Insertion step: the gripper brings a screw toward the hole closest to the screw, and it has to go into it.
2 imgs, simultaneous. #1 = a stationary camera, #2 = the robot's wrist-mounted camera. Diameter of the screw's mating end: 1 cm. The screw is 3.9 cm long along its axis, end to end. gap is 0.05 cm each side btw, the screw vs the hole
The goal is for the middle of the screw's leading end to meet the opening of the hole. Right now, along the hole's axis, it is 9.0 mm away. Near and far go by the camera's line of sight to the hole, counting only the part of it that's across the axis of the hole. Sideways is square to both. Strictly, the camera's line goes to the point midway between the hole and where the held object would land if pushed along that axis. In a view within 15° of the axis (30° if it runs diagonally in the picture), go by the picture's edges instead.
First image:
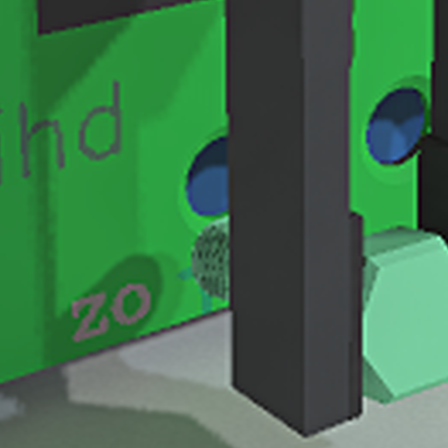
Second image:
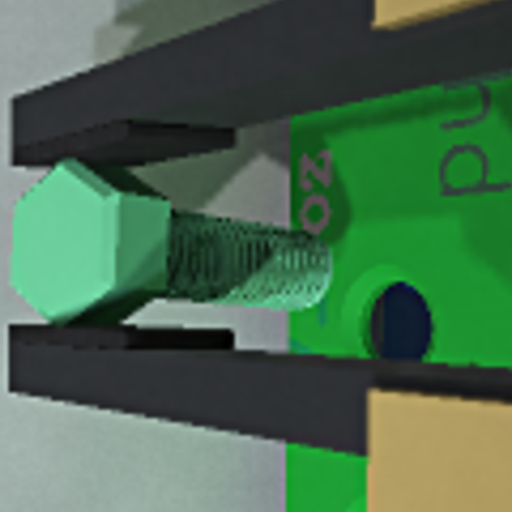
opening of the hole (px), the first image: (229, 181)
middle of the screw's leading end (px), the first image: (225, 256)
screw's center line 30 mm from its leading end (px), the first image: (367, 304)
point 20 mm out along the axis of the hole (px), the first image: (327, 236)
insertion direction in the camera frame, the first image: [-0.65, -0.27, 0.71]
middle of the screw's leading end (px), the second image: (299, 270)
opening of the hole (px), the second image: (385, 326)
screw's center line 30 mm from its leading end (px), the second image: (120, 249)
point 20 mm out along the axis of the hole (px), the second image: (251, 327)
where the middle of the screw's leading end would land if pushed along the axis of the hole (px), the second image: (357, 271)
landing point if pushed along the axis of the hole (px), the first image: (184, 230)
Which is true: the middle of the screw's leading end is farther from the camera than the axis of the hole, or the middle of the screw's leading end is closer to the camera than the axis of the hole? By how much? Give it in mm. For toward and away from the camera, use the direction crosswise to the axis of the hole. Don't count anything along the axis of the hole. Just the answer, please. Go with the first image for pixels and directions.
closer, 2.2 mm
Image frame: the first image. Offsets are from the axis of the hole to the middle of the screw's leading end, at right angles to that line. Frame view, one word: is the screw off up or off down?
down
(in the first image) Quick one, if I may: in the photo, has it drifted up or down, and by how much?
Down, 8.0 mm
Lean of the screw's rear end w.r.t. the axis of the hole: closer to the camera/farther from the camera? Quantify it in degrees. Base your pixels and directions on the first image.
closer, 10°
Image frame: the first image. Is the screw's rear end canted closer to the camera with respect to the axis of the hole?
yes
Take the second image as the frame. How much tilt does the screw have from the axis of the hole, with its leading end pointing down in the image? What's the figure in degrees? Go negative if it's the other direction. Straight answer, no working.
3
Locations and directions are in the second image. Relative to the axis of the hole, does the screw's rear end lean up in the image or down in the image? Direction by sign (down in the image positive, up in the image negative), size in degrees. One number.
-3
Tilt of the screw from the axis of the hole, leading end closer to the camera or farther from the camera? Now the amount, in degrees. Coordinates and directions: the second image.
farther, 12°
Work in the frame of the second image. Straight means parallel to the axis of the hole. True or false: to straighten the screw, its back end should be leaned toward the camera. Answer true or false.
false
